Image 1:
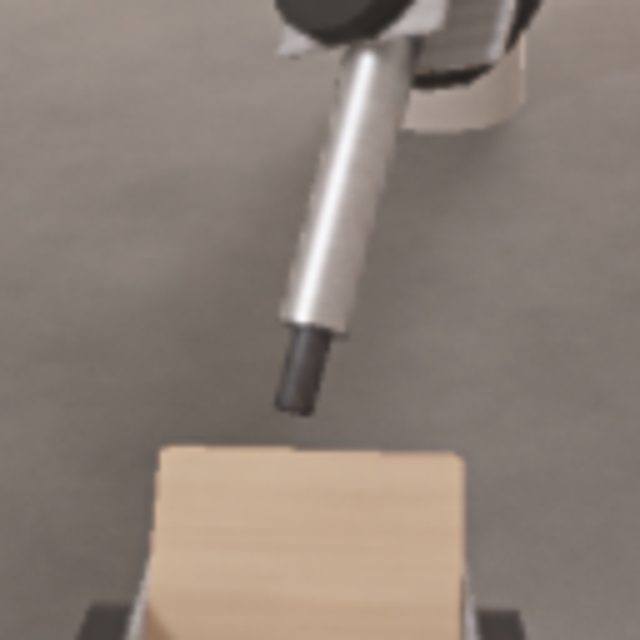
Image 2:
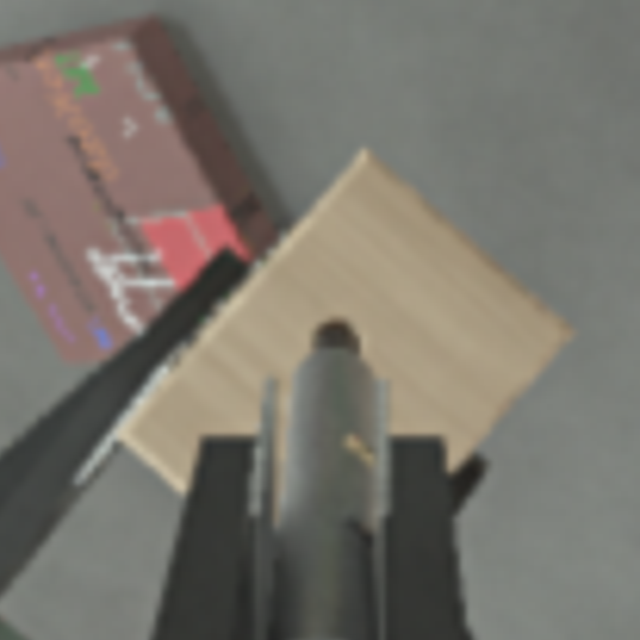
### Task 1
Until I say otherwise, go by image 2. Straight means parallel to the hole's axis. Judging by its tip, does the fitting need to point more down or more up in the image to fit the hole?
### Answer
down
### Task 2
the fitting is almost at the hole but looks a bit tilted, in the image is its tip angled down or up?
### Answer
its tip is angled up.
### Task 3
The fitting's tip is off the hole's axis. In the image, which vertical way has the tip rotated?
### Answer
Up
